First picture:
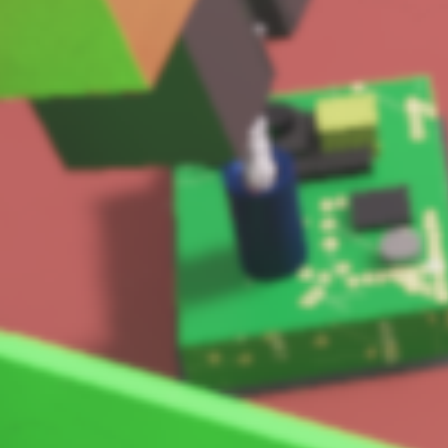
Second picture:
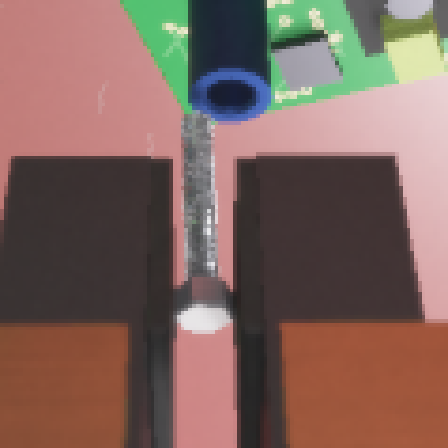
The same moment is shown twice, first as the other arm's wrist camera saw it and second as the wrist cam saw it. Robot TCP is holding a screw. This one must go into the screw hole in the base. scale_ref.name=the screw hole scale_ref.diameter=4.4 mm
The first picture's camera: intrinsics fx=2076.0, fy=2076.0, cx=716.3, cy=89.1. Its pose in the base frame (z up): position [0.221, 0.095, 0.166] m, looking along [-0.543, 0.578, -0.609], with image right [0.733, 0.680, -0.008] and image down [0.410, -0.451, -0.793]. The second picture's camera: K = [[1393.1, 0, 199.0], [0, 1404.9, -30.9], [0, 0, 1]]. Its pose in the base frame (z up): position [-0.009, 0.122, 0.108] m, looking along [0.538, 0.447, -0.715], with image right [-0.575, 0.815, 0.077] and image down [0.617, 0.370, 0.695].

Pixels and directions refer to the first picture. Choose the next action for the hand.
Shift the screw 3 mm away from the viewer. Then guide it straight in.
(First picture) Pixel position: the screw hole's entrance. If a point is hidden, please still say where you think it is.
(257, 170)
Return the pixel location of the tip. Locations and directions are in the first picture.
(258, 181)
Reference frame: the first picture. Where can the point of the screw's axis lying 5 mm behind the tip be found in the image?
(252, 146)
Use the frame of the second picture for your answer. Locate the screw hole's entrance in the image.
(230, 97)
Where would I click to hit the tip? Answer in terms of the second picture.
(196, 119)
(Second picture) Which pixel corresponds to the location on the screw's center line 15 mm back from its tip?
(201, 259)
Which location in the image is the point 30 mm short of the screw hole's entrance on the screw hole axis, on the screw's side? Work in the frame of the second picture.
(237, 396)
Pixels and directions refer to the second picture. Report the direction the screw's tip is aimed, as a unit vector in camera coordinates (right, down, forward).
[-0.03, -0.73, 0.69]
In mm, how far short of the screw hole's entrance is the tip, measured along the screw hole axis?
2 mm
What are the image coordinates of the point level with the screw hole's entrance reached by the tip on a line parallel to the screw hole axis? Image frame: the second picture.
(196, 106)
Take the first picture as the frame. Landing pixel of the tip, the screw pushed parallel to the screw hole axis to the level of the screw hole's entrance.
(260, 192)
